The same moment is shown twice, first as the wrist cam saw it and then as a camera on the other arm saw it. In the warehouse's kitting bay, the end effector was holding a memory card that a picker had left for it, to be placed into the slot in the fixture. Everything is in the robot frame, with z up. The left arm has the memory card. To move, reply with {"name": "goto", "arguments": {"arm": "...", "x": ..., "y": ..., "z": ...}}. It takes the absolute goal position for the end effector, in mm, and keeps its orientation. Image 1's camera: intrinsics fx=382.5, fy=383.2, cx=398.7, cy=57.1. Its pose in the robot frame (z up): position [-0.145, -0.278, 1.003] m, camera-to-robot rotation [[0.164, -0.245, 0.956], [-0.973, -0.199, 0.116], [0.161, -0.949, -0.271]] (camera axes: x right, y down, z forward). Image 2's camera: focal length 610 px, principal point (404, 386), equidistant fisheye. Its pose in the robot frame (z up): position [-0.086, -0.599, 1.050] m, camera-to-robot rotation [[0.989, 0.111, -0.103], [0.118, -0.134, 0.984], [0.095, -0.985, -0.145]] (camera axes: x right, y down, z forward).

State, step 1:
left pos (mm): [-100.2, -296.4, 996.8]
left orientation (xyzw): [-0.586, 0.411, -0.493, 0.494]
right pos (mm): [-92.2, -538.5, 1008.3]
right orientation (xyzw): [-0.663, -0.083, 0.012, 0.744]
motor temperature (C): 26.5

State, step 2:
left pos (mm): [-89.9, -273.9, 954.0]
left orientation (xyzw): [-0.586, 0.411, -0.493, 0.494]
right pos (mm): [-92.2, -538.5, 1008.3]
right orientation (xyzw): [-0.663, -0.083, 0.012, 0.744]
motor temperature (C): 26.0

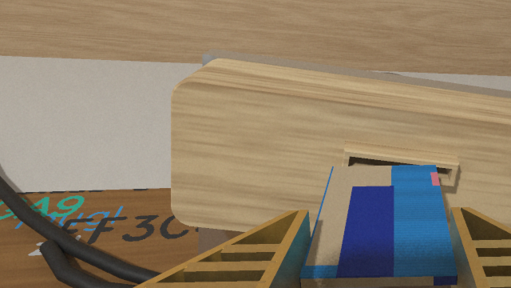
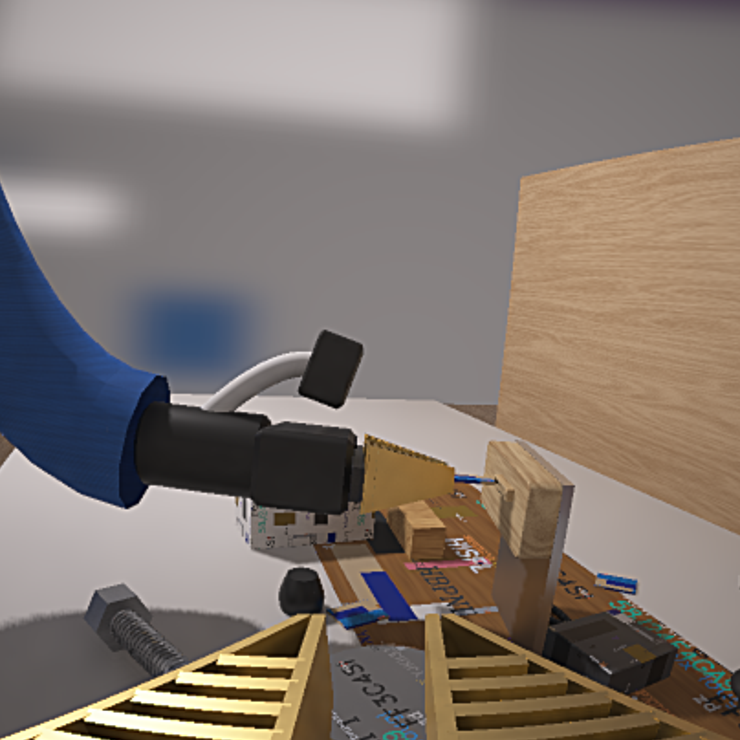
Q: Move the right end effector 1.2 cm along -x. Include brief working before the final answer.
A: Now at [-92.2, -538.5, 1008.3]
Move by [-12.0, 0.0, 0.0]
x: -92.2 - 12.0 = -104.2
y: -538.5 + 0.0 = -538.5
z: 1008.3 + 0.0 = 1008.3
So: {"name": "goto", "arguments": {"arm": "right", "x": -104.2, "y": -538.5, "z": 1008.3}}
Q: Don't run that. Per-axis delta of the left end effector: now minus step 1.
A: [10.3, 22.5, -42.8]
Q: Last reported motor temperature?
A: 26.0 C
